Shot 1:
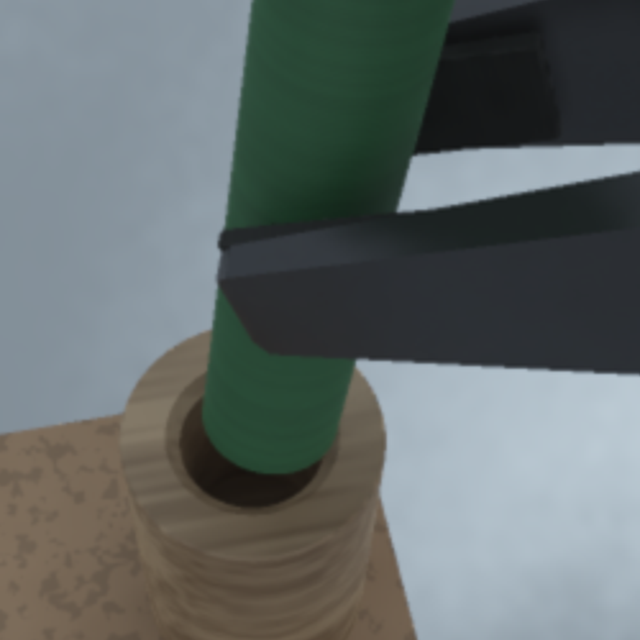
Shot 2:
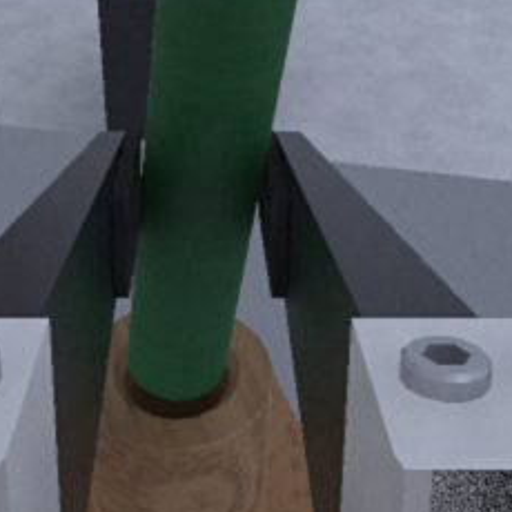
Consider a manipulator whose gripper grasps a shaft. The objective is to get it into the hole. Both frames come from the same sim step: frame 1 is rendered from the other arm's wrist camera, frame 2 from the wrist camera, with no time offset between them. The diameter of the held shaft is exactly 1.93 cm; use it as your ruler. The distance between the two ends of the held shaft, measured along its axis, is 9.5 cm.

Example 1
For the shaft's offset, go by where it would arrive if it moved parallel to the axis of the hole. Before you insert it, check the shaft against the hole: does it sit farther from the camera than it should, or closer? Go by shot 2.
Closer

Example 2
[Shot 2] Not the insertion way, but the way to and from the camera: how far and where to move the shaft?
2.7 mm farther from the camera

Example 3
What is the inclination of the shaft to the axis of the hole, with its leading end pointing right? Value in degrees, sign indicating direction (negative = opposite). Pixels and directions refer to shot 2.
-5.6

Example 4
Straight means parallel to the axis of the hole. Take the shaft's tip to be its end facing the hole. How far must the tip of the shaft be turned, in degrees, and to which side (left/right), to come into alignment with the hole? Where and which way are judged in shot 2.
5.6 degrees, right

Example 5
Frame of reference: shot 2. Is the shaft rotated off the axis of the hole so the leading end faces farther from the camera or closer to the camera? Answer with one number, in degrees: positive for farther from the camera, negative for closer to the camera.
5.6

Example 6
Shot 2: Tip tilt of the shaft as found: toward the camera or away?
As found, the tip is tilted 5.6° away from the camera.
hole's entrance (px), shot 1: (252, 435)
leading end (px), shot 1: (270, 415)
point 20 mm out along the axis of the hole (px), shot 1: (250, 365)
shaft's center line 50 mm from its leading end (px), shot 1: (318, 168)
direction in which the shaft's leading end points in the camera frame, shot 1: [-0.07, 0.57, 0.82]
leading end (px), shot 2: (176, 358)
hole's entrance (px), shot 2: (176, 370)
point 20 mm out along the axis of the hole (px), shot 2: (174, 298)
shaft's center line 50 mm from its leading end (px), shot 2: (202, 169)
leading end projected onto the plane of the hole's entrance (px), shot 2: (176, 380)
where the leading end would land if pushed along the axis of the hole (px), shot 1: (270, 436)

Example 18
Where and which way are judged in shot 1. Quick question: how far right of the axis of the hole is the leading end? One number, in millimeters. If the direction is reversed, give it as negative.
2.6

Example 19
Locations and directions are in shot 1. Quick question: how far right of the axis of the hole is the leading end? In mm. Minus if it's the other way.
2.6
